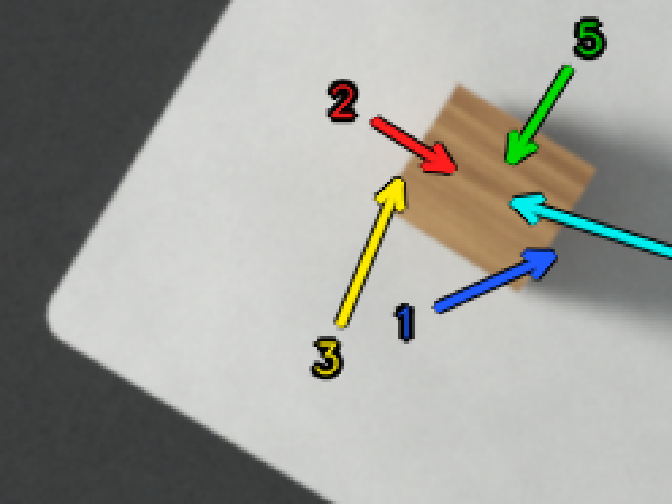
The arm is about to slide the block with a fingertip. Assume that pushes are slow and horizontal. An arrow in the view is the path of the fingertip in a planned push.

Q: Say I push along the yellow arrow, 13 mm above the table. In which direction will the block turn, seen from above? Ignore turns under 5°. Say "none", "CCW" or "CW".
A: CW
